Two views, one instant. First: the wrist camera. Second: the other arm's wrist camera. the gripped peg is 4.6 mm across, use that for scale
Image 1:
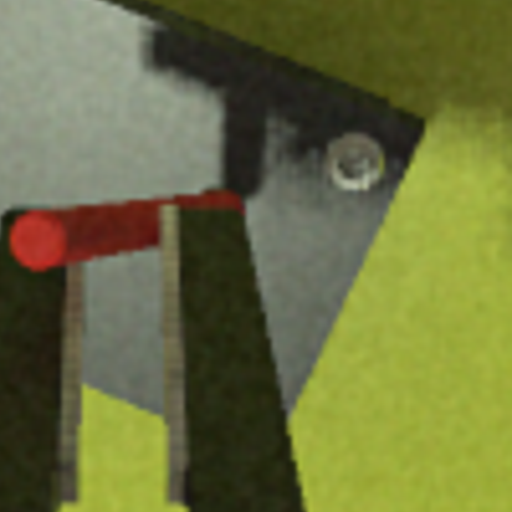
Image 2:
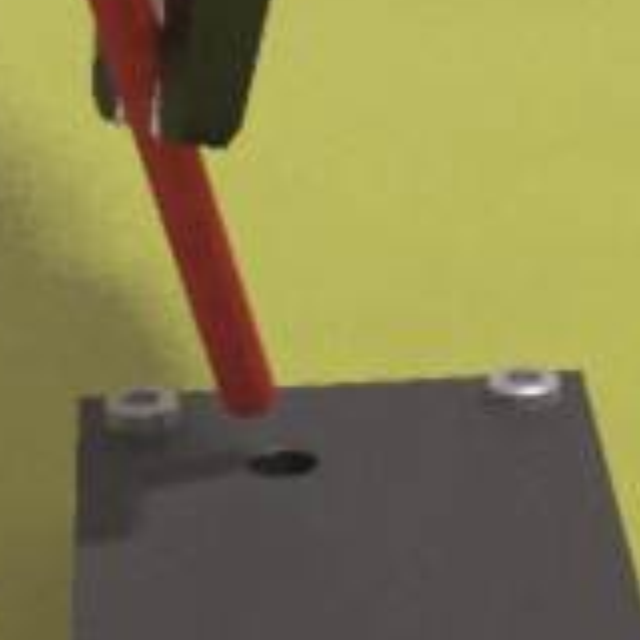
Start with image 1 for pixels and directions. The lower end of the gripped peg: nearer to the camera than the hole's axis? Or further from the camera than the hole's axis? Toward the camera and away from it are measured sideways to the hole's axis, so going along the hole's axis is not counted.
nearer
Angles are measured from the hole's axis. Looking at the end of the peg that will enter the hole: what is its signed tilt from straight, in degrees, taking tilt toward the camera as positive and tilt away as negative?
-14°
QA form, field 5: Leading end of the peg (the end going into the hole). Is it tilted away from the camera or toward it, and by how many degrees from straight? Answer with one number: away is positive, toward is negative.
14°
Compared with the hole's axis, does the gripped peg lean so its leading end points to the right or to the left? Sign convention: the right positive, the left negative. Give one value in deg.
16
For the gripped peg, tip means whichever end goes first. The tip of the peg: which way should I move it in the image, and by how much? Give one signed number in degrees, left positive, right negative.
16°
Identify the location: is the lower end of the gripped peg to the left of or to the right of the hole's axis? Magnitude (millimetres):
right, 0.7 mm
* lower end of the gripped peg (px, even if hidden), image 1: [225, 212]
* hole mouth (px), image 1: [218, 212]
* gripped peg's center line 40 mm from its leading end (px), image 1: [77, 234]
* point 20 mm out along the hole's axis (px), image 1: [192, 286]
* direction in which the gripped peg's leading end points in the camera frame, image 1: [0.36, -0.07, 0.93]
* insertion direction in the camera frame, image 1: [0.18, -0.38, 0.91]
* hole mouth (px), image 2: [283, 462]
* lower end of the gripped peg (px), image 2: [251, 403]
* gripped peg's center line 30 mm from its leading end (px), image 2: [153, 104]
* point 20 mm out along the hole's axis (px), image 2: [273, 227]
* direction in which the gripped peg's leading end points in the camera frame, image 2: [0.27, 0.66, 0.70]
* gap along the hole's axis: 5.1 mm
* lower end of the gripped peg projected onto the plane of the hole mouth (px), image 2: [254, 461]
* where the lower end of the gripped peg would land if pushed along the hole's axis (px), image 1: [231, 195]
